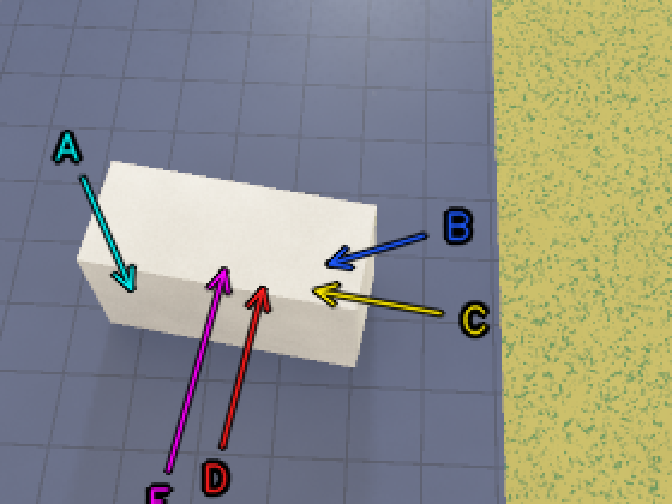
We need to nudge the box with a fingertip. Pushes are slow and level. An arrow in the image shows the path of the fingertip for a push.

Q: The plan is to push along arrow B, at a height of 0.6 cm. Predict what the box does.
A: It slides, and turns clockwise by about 5° (seen from above).
